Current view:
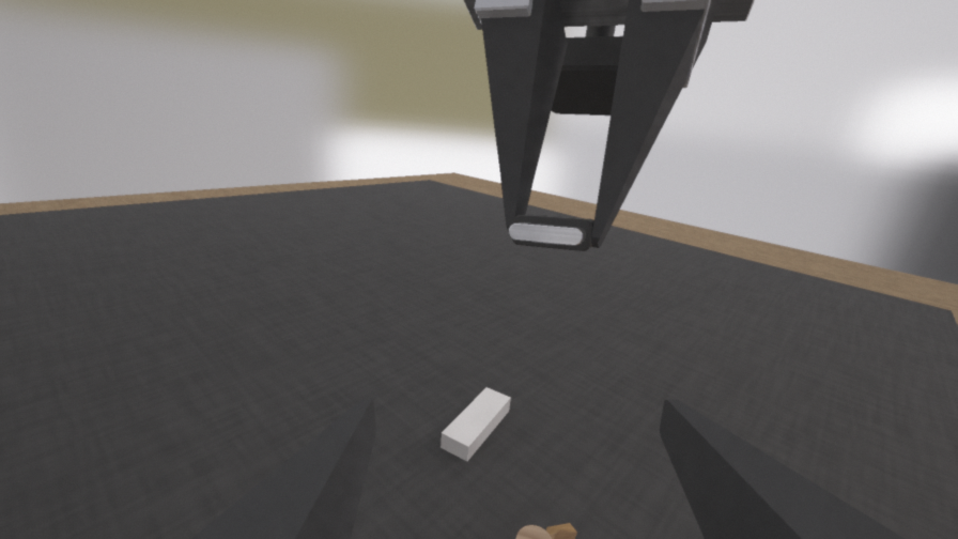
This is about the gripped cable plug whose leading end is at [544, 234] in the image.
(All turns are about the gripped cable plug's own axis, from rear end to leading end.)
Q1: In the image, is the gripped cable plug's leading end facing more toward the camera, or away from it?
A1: Toward

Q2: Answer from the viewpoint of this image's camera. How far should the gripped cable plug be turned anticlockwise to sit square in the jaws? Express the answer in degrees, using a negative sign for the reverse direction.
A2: -2
